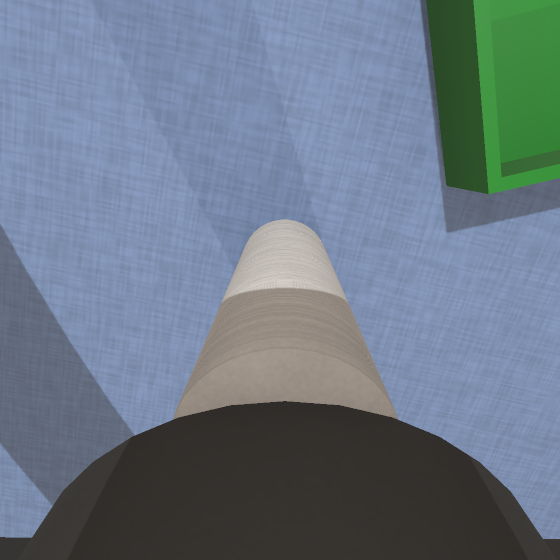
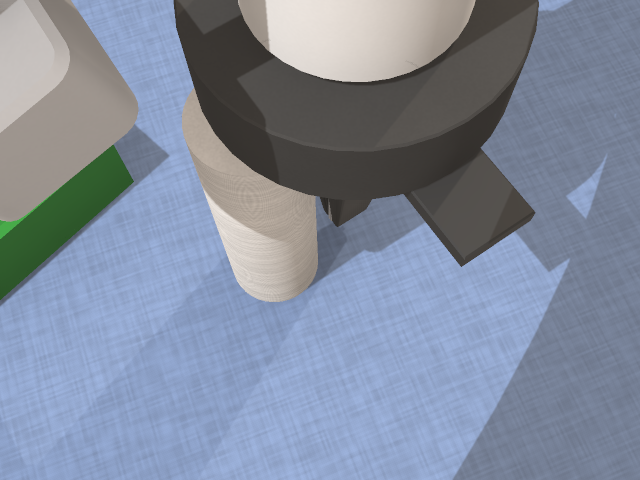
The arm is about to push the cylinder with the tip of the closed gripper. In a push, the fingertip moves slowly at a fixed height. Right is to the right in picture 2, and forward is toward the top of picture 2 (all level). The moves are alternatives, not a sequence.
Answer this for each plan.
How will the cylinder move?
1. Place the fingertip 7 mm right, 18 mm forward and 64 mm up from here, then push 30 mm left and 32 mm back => It starts to tip over.
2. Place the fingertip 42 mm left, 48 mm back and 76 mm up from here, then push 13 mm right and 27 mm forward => It starts to tip over.
